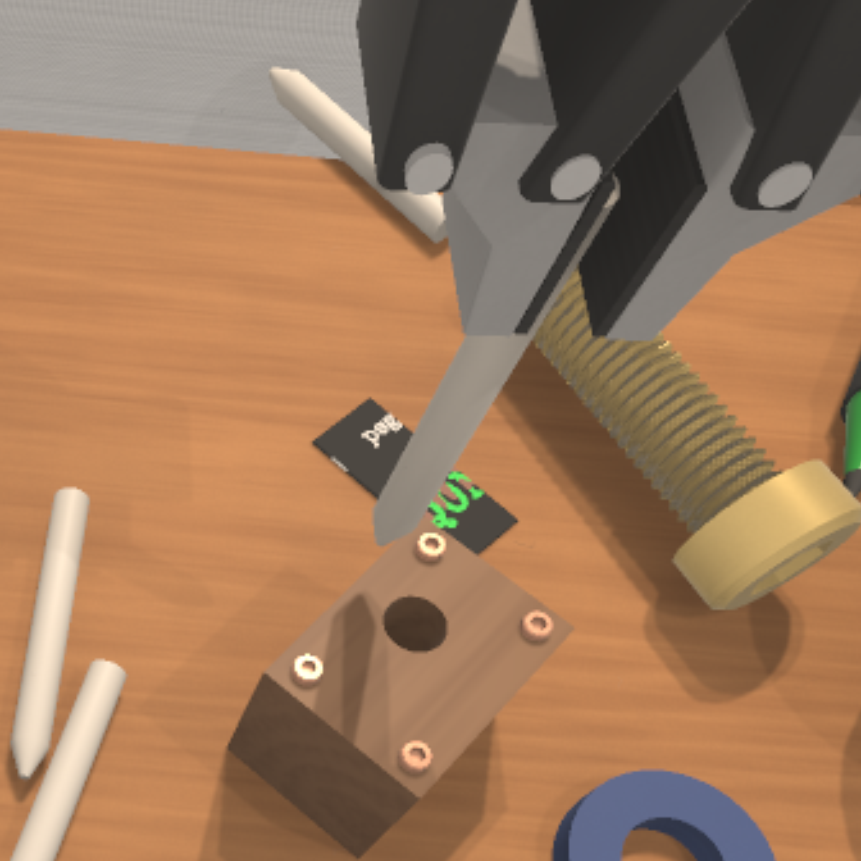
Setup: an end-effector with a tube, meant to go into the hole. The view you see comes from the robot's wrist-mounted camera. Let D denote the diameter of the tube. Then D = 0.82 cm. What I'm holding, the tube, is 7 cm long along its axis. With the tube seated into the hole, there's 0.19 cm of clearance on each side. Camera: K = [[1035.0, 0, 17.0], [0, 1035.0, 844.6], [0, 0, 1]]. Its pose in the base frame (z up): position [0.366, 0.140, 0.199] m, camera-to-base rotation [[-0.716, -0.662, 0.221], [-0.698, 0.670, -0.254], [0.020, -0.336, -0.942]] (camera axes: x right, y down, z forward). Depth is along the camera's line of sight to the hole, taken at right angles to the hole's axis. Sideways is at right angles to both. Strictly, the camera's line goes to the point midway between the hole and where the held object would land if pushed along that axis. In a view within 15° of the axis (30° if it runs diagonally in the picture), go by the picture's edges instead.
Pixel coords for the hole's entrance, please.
(415, 624)
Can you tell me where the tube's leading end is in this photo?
(380, 541)
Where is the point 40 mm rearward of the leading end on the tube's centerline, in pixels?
(477, 374)
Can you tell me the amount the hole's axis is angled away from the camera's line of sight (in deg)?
38°
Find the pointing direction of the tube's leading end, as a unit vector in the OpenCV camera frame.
[-0.02, 0.34, 0.94]
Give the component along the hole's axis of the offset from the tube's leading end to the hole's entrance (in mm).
8.4 mm
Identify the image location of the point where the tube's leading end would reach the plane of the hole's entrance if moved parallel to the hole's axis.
(365, 568)
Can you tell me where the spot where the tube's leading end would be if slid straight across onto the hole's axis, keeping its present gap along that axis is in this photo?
(433, 598)
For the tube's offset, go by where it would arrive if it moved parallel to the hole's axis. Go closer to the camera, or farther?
Closer.
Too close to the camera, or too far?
Too far.
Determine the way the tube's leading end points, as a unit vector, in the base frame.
[0.00, 0.00, -1.00]
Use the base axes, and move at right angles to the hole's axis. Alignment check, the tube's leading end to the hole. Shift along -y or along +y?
+y
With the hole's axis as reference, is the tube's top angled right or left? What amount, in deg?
0°
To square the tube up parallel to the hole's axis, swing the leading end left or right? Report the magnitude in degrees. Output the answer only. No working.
0°
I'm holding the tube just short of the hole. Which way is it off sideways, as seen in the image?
Left.
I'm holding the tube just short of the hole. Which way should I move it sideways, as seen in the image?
Right.
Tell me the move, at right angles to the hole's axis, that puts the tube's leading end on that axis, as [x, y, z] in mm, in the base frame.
[-14.1, 3.0, 0.0]
